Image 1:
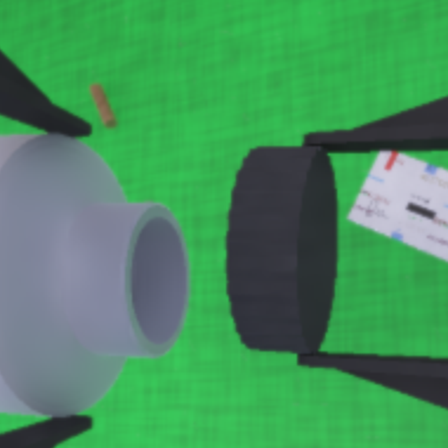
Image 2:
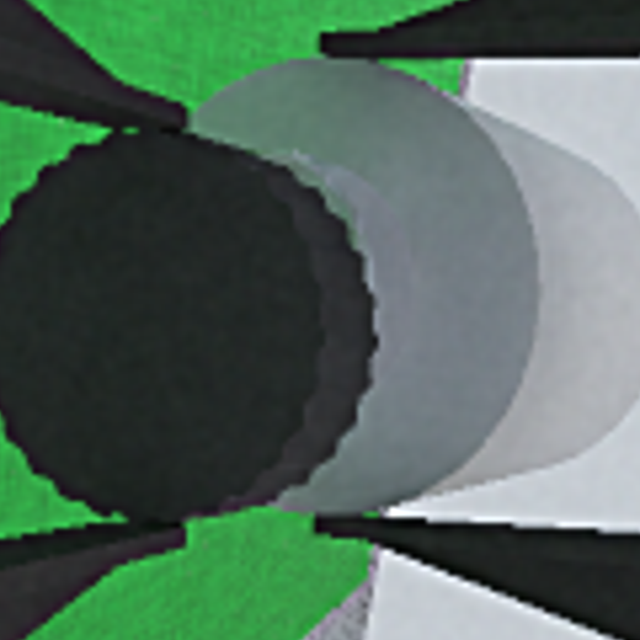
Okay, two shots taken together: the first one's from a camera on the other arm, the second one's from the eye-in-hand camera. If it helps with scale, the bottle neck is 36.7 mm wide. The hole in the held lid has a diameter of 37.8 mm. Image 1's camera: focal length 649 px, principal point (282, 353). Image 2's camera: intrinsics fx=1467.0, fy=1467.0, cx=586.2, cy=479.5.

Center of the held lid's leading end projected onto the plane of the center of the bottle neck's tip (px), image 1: (141, 249)
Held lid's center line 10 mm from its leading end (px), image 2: (160, 328)
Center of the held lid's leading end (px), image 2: (208, 332)
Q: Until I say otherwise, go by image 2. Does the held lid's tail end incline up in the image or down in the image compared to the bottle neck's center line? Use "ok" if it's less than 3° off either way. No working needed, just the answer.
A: ok
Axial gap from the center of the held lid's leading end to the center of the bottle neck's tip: 27.1 mm
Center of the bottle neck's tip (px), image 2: (244, 281)
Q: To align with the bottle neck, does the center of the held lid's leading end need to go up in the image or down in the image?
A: Up
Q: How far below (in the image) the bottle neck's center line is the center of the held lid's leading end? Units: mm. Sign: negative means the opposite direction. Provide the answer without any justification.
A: 6.5
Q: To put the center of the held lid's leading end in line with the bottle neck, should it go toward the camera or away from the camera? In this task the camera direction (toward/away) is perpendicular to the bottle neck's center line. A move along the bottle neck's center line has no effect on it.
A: Away
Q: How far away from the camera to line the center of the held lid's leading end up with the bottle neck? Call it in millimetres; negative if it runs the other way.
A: 10.3
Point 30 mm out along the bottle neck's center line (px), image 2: (116, 269)
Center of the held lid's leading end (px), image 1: (258, 250)
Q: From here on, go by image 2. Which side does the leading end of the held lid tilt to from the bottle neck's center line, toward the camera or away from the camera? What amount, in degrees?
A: 0°
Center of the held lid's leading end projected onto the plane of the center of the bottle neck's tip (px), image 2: (313, 335)
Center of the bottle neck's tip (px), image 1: (161, 281)
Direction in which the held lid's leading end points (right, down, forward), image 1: [-0.97, -0.07, 0.25]
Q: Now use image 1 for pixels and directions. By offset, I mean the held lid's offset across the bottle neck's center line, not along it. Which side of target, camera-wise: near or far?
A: Near.
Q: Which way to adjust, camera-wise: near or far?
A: Far.
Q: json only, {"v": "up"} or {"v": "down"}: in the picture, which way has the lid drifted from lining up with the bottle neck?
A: {"v": "up"}
